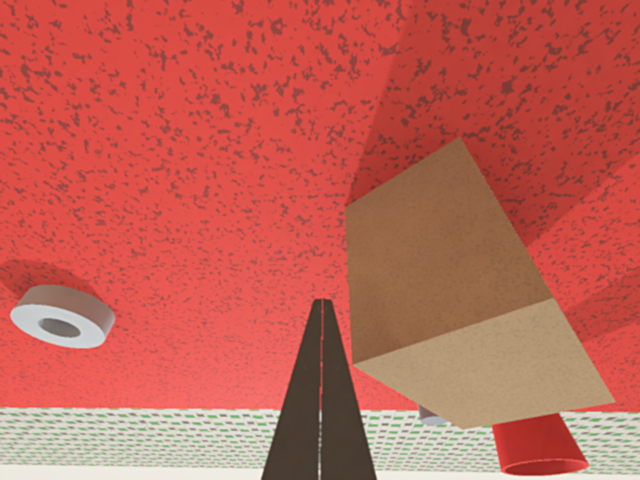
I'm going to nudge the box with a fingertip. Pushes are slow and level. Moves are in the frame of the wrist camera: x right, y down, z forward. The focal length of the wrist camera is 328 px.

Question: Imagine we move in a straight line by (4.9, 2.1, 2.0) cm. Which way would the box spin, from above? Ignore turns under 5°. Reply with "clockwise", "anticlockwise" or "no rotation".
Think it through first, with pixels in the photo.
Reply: The push goes from (322, 306) to (439, 348).
In the photo, it goes mostly right.
The center of mass is at (461, 291). Projected to the push's height, it's at (487, 367).
The push's line passes through the center of mass.
Pushing right, through the center of mass, slides it with almost no turn.
Answer: no rotation
